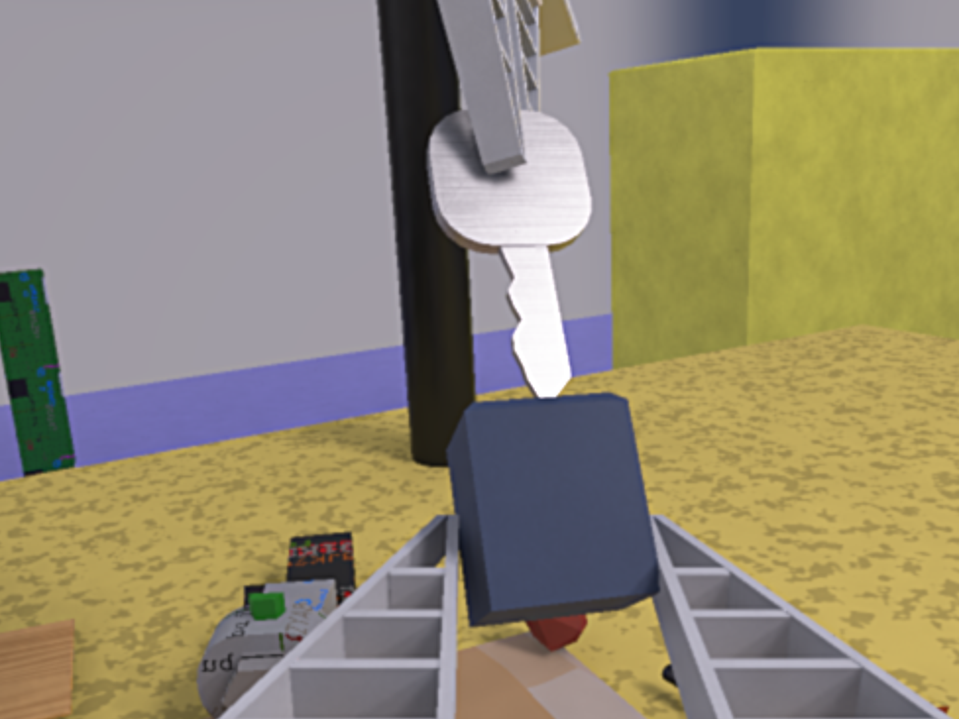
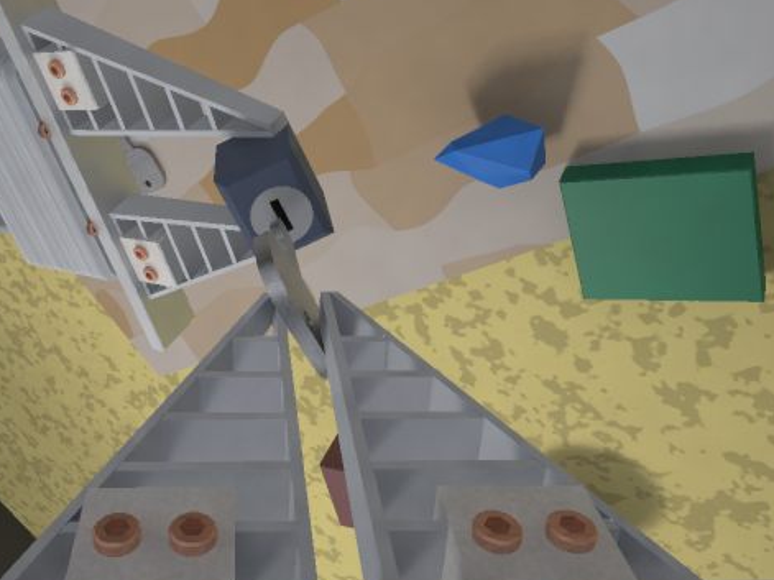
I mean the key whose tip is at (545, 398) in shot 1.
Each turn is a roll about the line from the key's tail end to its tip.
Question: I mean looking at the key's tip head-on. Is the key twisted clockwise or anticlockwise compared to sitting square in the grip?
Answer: Clockwise
